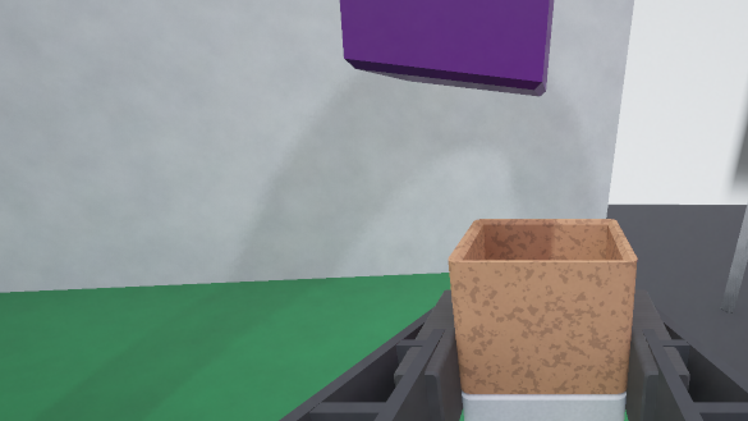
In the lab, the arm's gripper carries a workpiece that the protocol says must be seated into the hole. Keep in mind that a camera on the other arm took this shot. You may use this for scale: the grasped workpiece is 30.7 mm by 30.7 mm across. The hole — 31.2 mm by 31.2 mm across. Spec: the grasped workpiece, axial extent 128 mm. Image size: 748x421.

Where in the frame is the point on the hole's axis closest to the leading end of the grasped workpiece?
[542, 85]

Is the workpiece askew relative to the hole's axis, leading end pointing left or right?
Left

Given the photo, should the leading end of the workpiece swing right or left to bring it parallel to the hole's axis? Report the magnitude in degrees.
Right, 6°

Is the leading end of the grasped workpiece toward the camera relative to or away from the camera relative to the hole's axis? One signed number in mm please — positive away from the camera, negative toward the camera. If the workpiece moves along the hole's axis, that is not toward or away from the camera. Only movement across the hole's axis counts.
-0.9

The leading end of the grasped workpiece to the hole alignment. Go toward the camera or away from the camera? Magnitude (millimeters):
Away, 0.9 mm

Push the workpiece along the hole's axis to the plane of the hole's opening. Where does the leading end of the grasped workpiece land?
[474, 239]

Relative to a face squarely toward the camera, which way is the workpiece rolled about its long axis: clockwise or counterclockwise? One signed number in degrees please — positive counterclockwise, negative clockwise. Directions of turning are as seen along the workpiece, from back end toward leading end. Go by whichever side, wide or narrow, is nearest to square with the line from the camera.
-11

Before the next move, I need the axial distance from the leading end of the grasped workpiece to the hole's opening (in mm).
29.6 mm

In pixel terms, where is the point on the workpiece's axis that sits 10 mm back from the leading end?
[463, 22]

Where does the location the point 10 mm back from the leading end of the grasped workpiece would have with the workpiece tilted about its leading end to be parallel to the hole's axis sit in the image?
[457, 21]

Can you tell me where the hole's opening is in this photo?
[544, 237]

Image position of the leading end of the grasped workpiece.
[462, 85]
